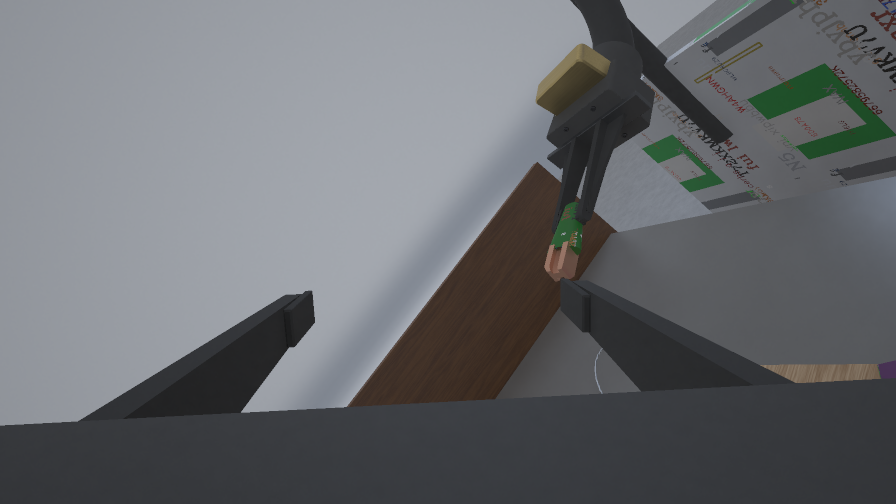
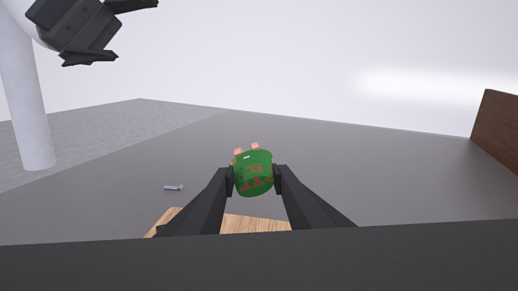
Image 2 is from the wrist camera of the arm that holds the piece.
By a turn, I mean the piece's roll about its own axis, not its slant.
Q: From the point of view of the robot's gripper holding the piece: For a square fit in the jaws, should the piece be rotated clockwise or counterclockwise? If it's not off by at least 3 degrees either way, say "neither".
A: Clockwise

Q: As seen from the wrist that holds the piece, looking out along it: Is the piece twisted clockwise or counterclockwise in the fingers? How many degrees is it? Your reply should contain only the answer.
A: Counterclockwise, 16 degrees

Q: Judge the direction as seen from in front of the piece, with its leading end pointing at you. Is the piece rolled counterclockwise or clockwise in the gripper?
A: Clockwise
